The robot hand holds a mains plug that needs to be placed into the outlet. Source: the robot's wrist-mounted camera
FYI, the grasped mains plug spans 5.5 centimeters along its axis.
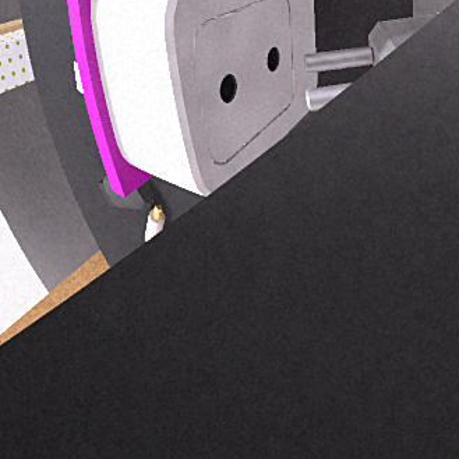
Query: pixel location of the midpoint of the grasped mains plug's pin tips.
(305, 80)

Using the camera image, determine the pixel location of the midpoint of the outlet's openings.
(252, 72)

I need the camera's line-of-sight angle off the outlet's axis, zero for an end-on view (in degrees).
58 degrees

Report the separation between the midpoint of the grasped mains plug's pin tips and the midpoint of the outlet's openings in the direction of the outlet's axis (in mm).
13.4 mm

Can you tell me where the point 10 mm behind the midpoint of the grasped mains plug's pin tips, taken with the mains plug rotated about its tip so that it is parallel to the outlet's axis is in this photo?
(349, 87)

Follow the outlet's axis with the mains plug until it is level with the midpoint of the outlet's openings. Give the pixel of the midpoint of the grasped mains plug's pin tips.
(253, 71)

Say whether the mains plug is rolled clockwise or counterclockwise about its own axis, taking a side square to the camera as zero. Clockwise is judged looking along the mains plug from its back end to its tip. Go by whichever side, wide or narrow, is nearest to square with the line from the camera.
counterclockwise

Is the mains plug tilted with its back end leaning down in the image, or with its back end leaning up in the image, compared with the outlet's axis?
up

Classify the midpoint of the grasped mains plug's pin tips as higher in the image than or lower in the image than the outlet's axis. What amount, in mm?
higher, 0.4 mm

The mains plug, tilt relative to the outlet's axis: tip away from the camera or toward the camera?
toward

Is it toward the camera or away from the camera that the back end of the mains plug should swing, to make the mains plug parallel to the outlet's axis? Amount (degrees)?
toward, 23 degrees

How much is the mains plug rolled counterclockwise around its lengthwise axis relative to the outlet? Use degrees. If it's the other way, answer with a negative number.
2
